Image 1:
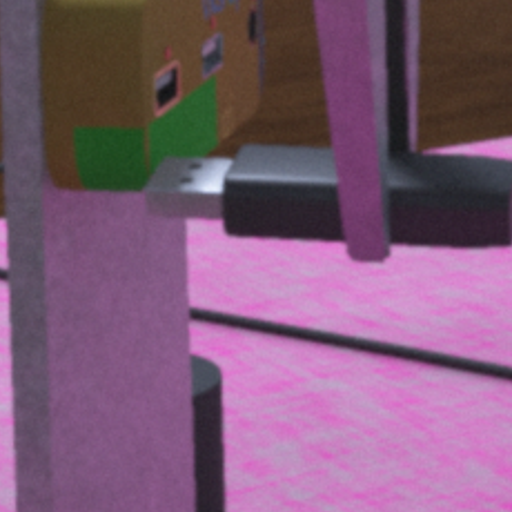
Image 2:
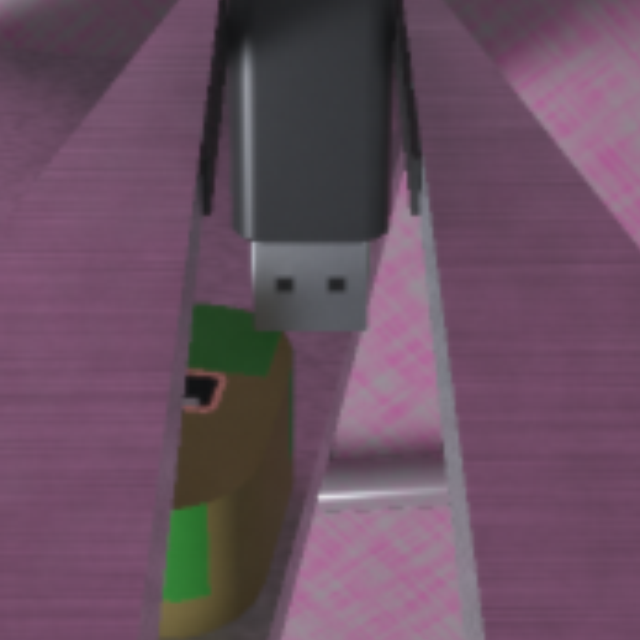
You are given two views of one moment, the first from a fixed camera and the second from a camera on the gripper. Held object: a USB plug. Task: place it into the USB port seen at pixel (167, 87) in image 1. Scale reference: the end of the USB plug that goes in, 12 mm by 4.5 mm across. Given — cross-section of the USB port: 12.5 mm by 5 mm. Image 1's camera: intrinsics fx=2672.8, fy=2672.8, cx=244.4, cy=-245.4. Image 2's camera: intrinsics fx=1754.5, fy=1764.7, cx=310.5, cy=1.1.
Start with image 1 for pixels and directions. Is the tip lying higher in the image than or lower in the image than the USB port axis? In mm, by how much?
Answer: Lower, 15 mm
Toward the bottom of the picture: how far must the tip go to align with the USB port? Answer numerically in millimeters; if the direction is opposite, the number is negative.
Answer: -15
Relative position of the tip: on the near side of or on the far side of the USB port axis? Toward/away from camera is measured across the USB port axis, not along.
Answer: Near side
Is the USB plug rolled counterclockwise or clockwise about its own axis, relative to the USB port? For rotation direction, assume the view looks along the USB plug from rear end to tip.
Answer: Counterclockwise
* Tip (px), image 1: (154, 186)
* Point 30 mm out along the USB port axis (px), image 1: (361, 91)
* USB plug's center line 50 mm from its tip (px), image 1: (494, 202)
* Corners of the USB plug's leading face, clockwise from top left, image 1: (164, 156), (165, 184), (144, 217), (142, 188)
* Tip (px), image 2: (311, 320)
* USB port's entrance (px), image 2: (154, 386)
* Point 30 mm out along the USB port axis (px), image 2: (141, 122)
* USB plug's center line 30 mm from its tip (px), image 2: (311, 60)
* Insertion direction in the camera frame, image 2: [0.00, 0.91, 0.42]
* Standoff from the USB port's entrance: 2 mm
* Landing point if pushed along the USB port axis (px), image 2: (311, 332)
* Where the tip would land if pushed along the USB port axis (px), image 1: (144, 186)
